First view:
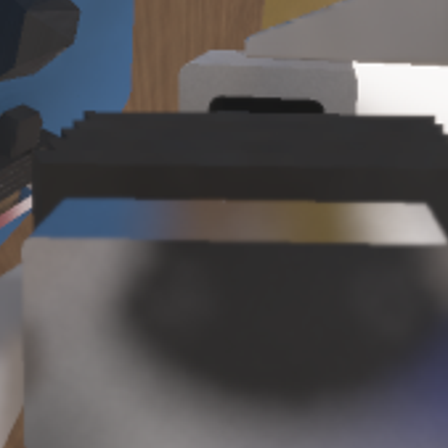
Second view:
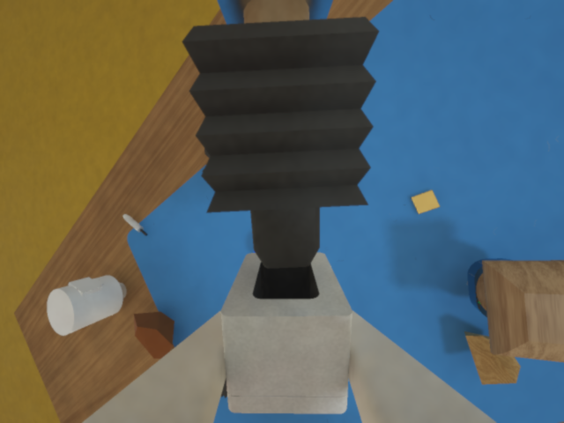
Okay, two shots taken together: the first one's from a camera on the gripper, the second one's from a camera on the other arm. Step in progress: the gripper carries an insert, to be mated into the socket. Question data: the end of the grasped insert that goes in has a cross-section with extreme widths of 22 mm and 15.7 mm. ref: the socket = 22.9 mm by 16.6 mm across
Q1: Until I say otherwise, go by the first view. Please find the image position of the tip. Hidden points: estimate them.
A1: (262, 147)
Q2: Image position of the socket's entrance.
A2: (265, 139)
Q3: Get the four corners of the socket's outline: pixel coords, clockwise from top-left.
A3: (209, 94), (325, 100), (323, 185), (206, 178)
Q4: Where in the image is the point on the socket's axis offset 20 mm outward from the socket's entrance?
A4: (253, 169)
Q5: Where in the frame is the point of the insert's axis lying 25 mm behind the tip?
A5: (256, 197)
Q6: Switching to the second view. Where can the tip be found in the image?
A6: (286, 253)
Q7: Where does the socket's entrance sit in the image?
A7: (285, 275)
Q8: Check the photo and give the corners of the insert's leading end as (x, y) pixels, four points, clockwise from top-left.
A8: (267, 242), (303, 240), (311, 266), (263, 268)
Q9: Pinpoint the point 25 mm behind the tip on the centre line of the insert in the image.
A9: (282, 162)
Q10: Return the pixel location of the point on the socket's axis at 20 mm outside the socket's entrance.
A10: (284, 208)
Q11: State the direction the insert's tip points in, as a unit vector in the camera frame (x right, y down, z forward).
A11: [0.05, 0.96, 0.26]
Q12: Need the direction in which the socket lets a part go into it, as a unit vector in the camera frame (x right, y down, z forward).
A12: [0.02, 0.98, 0.19]
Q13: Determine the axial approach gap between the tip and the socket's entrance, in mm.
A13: 7.0
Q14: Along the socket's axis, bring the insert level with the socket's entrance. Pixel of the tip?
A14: (286, 275)
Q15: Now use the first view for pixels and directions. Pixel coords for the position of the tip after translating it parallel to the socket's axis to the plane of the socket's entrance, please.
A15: (266, 138)
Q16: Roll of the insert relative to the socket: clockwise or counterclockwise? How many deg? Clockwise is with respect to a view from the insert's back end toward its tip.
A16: 1.3 deg counterclockwise
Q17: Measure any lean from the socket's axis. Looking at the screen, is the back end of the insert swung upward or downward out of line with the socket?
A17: downward
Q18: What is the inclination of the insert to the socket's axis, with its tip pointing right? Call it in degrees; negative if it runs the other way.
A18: -3.8
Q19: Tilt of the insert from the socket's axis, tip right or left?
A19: Left
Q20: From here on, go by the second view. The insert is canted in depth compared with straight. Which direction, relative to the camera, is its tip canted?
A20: Away from the camera
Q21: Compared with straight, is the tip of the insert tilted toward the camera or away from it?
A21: The tip is tilted 3.8° away from the camera.
